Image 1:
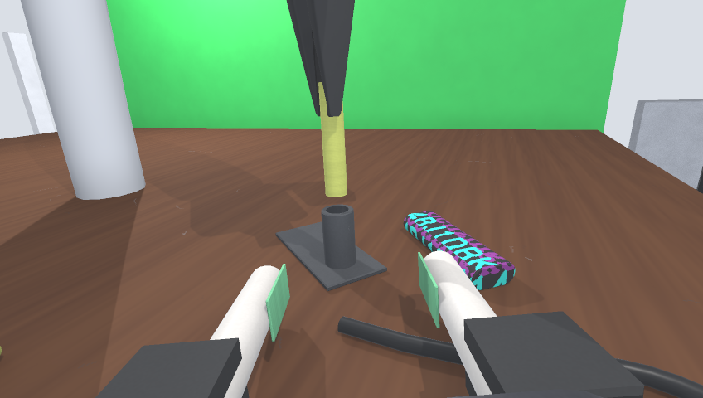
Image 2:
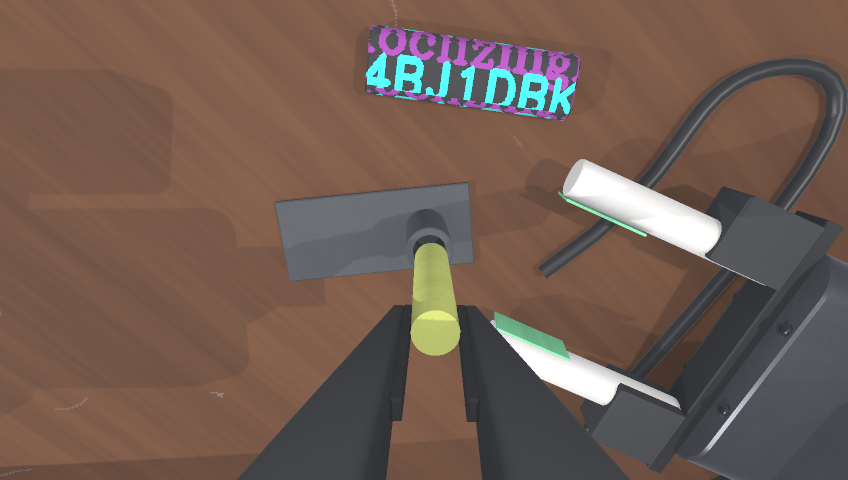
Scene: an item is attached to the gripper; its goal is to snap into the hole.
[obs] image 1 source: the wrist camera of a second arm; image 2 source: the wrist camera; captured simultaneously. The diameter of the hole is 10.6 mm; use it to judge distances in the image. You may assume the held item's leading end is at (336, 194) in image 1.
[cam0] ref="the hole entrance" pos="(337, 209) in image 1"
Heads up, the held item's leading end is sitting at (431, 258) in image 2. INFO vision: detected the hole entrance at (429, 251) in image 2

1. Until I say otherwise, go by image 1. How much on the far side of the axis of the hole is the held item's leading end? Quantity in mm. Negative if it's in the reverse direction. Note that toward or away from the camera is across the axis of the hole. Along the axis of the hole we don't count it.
-0.1
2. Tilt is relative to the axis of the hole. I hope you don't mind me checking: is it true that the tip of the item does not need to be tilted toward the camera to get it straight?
Yes
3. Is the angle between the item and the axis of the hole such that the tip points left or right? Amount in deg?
0°
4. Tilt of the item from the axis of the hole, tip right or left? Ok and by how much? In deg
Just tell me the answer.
0°
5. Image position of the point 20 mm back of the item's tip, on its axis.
(334, 150)
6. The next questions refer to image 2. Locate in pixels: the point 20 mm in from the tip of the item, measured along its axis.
(432, 282)
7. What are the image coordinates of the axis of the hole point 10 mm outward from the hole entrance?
(431, 261)
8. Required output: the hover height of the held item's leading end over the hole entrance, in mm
7.6
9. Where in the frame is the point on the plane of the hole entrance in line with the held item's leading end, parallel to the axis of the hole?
(430, 250)
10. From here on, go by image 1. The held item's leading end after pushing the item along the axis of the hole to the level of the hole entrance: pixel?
(337, 209)
